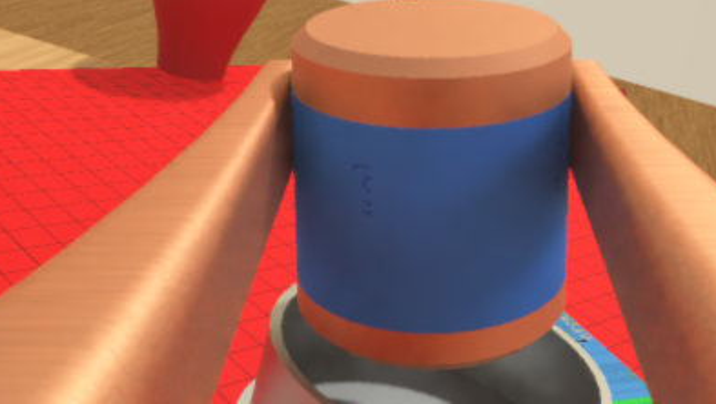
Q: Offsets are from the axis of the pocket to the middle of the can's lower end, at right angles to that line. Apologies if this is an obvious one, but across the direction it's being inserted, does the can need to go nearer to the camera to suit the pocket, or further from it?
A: nearer
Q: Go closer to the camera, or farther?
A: Closer.
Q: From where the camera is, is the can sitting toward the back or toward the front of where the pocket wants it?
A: back
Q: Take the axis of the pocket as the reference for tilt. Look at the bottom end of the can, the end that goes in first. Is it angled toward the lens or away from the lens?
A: away
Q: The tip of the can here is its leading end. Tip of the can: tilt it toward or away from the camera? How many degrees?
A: Toward, 4°
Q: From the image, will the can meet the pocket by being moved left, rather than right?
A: No
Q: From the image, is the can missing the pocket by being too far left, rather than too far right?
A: Yes
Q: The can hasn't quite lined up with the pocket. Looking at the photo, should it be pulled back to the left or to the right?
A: It should be pulled back to the right.
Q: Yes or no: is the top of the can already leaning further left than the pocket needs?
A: yes
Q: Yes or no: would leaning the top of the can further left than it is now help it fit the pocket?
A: no
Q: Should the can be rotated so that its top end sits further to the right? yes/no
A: yes
